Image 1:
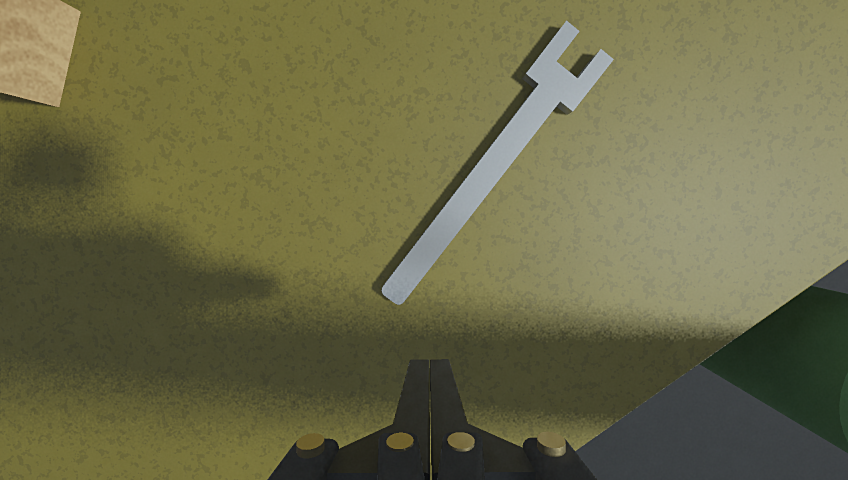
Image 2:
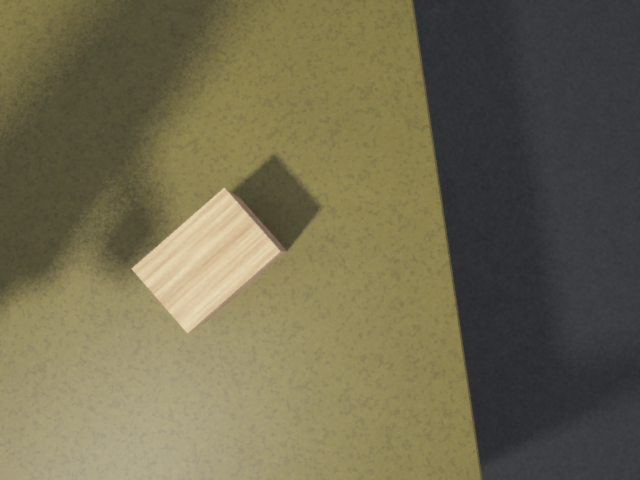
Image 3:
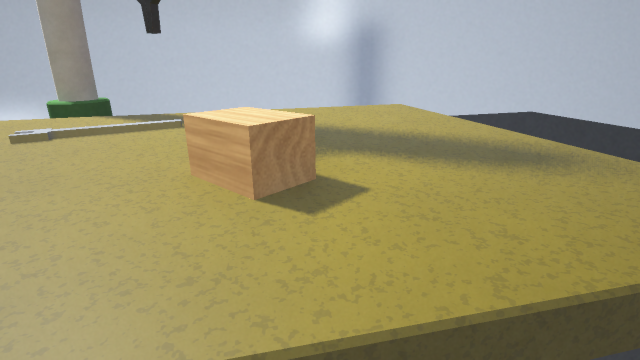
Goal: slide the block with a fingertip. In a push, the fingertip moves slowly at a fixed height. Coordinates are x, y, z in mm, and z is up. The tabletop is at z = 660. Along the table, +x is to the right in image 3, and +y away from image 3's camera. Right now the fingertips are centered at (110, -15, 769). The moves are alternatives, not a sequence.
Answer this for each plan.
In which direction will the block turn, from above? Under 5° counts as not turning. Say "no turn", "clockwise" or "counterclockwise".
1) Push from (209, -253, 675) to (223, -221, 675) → clockwise
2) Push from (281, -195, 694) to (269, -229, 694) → clockwise
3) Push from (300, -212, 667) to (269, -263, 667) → clockwise
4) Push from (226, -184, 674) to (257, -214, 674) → clockwise
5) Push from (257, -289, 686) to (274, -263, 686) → counterclockwise
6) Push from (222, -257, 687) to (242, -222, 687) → clockwise
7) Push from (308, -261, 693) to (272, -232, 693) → counterclockwise
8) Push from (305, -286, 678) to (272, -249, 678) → no turn
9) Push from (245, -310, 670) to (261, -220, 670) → counterclockwise
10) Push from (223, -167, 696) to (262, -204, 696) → clockwise
